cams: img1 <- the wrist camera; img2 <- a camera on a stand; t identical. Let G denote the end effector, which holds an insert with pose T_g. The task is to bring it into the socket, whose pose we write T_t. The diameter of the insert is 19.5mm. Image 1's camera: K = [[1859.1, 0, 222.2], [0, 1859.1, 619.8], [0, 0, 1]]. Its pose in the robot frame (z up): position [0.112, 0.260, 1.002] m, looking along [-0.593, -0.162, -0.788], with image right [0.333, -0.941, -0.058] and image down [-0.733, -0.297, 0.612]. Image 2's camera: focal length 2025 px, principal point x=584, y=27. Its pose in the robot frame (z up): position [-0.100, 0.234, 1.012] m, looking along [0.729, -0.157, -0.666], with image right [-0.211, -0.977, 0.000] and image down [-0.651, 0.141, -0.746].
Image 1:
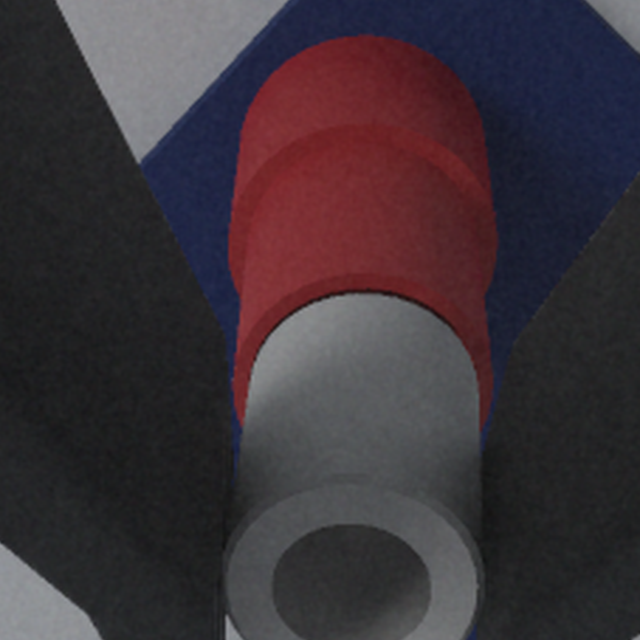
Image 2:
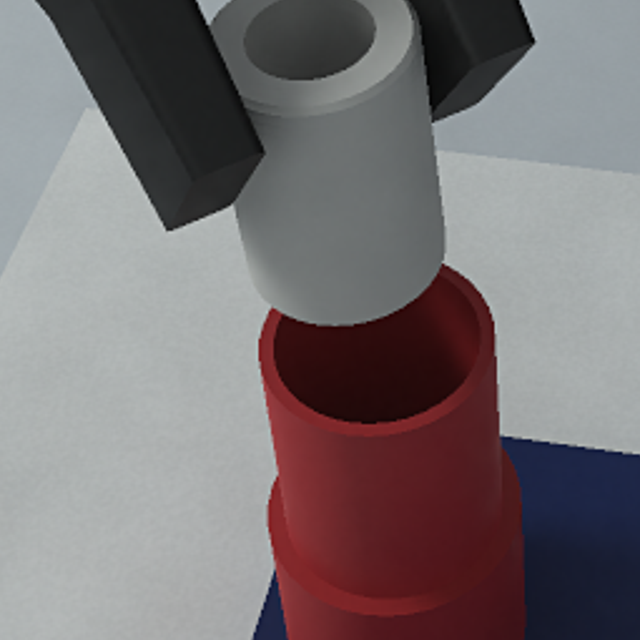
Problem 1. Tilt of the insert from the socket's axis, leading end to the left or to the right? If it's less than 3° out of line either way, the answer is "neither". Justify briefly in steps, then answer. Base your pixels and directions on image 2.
Leading end at x=347, y=248
20 mm back along its center line: x=321, y=102
If it were straight, that would be at x=329, y=101
The difference has a component of 8.3 px to the left
At about 11.01 px/mm, that's 8.3 / 11.01 = 0.8 mm
Its rear end leans asin(0.8 / 20) = 2° that way, so its leading end points to the right
So: neither

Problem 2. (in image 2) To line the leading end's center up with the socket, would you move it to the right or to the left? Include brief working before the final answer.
Leading end at x=347, y=248, socket at x=377, y=339
Gap along the axis ≈ 9.1 mm
Pushed straight in, it lands at x=354, y=309
Its miss has a component of 19.5 px to the left
Scale that way ≈ 10.03 px/mm
Offset = 19.5 / 10.03 = 1.9 mm
So: Right

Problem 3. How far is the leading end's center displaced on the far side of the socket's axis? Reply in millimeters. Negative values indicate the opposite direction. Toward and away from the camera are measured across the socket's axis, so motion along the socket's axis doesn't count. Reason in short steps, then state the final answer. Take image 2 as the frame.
Image 2: leading end at x=347, y=248, socket at x=377, y=339
Image 1: leading end at x=363, y=397, socket at x=362, y=390
Let g be the gap along the axis, d the offset away from image 2's camera, and s the offset to the right in image 2
s ≈ -1.9 mm
In image 2 it looks 9.2 mm out along the axis: 0.64 g + 0.77 d + 0.01 s = 9.2
In image 1 it looks 0.6 mm out along the axis: 0.51 g - 0.78 d + 0.36 s = 0.6
Solving: g = 9.2 mm, d = 4.4 mm
So: +4.4
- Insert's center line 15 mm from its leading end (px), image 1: x=357, y=492
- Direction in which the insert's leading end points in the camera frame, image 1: [0.09, -0.60, 0.80]
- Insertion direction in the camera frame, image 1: [0.06, -0.61, 0.79]
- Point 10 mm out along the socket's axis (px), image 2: x=370, y=273
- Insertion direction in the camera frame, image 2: [0.00, 0.75, 0.67]
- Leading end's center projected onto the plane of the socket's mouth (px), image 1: x=363, y=344
